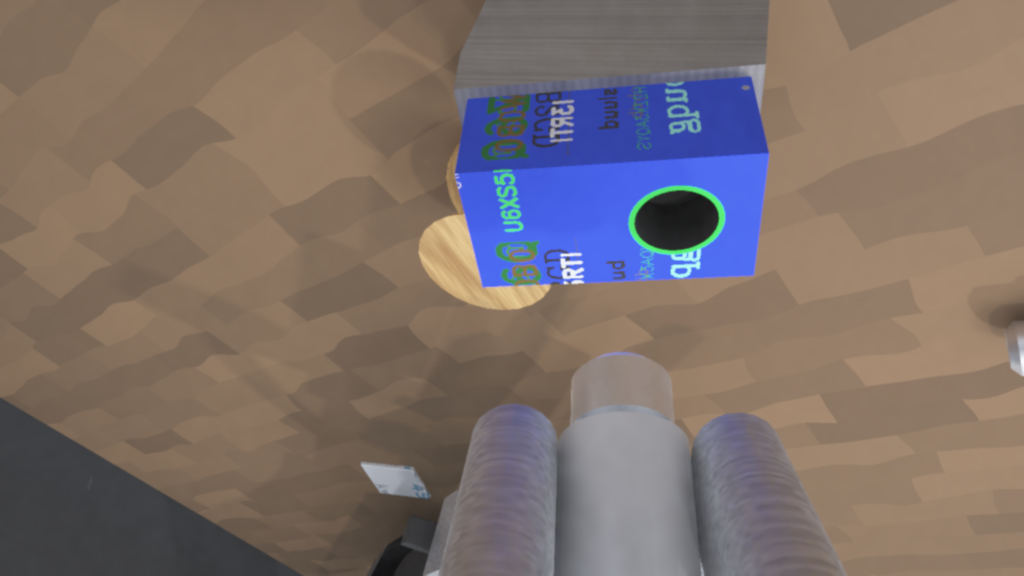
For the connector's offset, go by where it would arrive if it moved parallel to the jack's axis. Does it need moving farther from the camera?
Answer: Yes.
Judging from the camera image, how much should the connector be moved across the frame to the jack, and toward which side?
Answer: 12 mm toward the right
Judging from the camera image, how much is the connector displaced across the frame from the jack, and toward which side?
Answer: 12 mm toward the left
